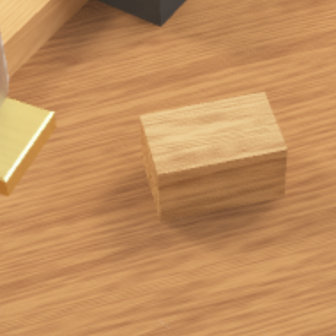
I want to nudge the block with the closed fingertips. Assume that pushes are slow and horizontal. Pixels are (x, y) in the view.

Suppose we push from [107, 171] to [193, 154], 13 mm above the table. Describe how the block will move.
It slides, and turns clockwise by about 25° (seen from above).
